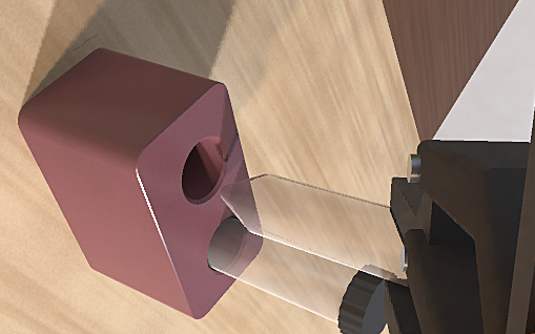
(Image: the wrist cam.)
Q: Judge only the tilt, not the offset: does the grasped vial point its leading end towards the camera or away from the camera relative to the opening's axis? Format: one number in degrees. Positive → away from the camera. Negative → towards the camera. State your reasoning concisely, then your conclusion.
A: If it were straight, the grasped vial would be seen about 56° from end-on
It's seen about 45° from end-on
Its tail end leans 56 - 45 = 11° towards the camera, so its leading end points away from the camera
Answer: +11
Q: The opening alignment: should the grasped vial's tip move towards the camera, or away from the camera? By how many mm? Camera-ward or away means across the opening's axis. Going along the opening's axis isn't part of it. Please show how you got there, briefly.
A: Leading end at (225, 192), opening at (205, 170)
Gap along the axis ≈ 4.2 mm
Pushed straight in, it lands at (213, 187)
Its miss has a component of 13.8 px away from the camera
Scale that way ≈ 2.13 px/mm
Offset = 13.8 / 2.13 = 6.5 mm
Answer: towards, 6.5 mm
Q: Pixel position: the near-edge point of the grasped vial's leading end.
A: (220, 190)
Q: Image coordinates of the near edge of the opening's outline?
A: (187, 163)
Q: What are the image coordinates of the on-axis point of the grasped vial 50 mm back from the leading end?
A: (371, 237)
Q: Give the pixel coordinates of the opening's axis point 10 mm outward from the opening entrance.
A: (235, 181)
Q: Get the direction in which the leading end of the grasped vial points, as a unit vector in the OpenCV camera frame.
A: [-0.74, -0.25, 0.62]
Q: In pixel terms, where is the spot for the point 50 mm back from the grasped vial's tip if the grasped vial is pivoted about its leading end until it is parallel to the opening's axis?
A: (386, 253)
